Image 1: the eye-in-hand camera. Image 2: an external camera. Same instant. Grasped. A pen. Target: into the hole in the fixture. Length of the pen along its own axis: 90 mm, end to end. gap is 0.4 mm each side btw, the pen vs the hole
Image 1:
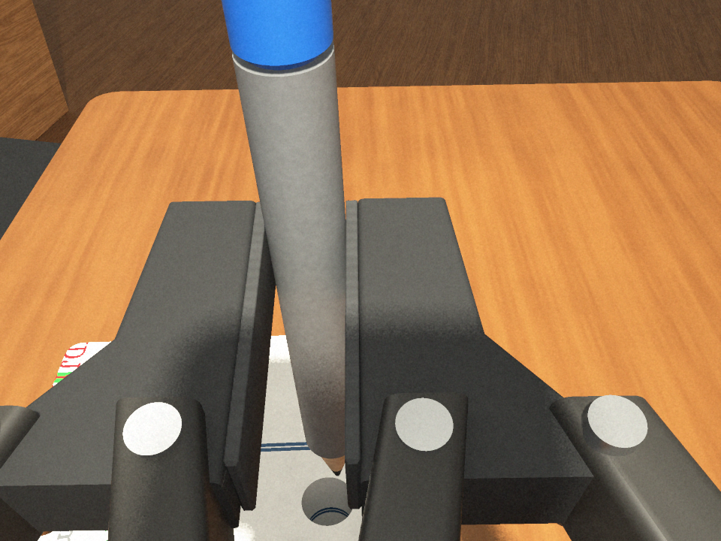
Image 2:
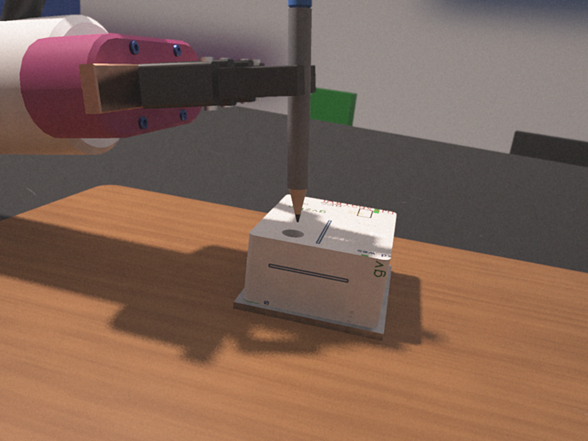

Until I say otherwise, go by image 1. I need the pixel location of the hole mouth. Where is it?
(327, 500)

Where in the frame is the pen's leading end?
(337, 473)

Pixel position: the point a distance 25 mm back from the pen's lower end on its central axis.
(327, 398)

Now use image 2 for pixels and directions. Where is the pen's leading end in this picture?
(297, 222)

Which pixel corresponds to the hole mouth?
(293, 233)

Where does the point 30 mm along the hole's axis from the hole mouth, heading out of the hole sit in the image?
(301, 162)

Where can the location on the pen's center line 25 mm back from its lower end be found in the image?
(298, 161)

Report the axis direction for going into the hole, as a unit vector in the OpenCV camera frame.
[-0.11, 0.94, 0.31]

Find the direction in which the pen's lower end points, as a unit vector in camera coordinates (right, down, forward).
[-0.01, 0.96, 0.27]

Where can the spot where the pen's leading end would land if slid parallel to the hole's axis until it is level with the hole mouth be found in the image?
(296, 235)

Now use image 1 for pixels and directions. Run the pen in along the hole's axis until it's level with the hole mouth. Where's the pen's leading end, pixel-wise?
(338, 491)

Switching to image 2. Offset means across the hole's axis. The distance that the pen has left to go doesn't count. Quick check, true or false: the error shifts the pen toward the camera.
True

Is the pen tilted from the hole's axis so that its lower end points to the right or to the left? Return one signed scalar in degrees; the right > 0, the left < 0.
+6

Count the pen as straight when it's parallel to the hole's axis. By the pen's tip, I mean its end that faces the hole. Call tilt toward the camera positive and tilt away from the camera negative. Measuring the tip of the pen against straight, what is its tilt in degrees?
+2°

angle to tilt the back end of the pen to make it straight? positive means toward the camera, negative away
+2°

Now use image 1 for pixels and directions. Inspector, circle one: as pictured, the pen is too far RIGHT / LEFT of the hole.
Right

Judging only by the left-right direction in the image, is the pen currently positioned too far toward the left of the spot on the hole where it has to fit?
No
